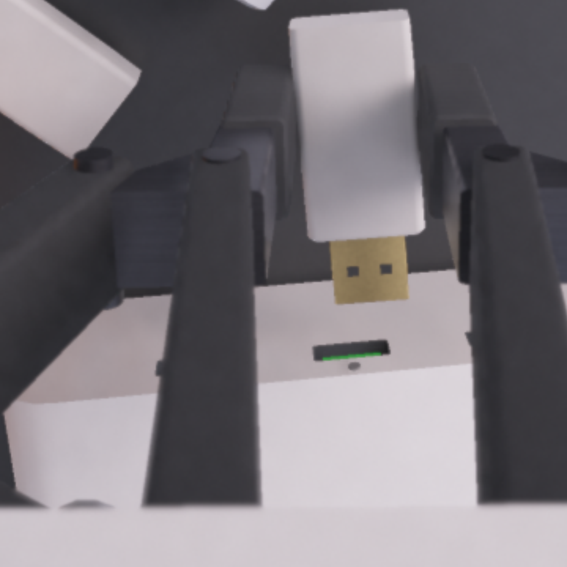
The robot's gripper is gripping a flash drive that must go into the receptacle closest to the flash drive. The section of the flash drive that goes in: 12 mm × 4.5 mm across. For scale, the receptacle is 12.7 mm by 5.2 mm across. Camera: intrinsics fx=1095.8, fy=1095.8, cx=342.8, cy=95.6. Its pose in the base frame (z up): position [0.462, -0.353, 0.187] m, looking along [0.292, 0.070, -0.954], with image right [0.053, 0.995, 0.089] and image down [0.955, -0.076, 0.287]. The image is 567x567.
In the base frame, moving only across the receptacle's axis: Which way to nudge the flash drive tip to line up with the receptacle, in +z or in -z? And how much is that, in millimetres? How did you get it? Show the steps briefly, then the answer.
Move right ≈ -3.9 mm, along [0.00, 1.00, 0.08]
Move away from the camera ≈ -0.6 mm, along [0.00, 0.08, -1.00]
z: -3.9 × 0.08 + -0.6 × -1.0 = 0.3 mm
Final answer: +z, 0.3 mm
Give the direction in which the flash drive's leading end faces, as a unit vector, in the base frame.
[1.00, 0.03, 0.04]
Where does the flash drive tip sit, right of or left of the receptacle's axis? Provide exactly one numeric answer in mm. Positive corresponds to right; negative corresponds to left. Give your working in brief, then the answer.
Leading end at [371, 296], receptacle at [351, 350]
Gap along the axis ≈ 9.2 mm
Pushed straight in, it lands at [374, 347]
Its miss has a component of 23.3 px right
Scale that way ≈ 6.06 px/mm
Offset = 23.3 / 6.06 = 3.8 mm
Final answer: +3.8
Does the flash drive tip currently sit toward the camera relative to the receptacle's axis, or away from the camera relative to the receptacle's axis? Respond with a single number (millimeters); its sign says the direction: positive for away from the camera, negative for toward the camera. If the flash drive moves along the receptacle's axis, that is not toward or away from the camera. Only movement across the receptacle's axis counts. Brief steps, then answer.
Leading end at [371, 296], receptacle at [351, 350]
Gap along the axis ≈ 9.2 mm
Pushed straight in, it lands at [374, 347]
Its miss has a component of 1.8 px away from the camera
Scale that way ≈ 3.11 px/mm
Offset = 1.8 / 3.11 = 0.6 mm
Final answer: +0.6
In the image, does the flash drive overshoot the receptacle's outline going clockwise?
Yes.
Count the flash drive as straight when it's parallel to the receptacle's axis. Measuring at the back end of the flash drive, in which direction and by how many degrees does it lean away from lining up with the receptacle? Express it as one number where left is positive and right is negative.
+2°
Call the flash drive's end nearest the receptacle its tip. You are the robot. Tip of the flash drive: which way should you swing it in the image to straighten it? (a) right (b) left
b
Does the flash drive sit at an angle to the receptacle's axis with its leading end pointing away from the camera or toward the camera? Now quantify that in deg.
toward, 2 deg
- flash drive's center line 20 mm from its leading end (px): [362, 181]
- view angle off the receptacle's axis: 60 deg
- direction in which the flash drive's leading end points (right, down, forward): [0.08, 0.96, 0.26]
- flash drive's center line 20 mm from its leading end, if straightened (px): [366, 182]
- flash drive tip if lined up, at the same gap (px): [348, 299]
